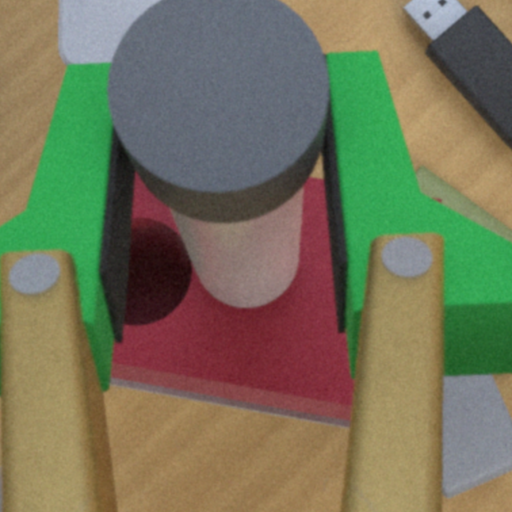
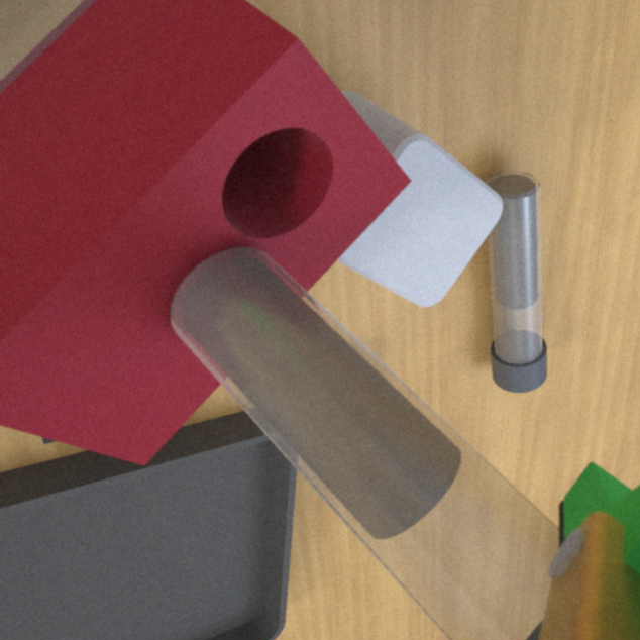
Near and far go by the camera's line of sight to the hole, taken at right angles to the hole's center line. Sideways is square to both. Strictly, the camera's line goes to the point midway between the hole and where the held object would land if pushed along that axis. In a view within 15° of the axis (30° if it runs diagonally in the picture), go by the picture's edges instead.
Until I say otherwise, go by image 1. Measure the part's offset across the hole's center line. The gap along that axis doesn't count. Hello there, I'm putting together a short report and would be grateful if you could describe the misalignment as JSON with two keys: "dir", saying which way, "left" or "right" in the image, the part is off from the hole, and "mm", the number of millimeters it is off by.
{"dir": "right", "mm": 19.6}
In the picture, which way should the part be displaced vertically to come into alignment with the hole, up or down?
Down
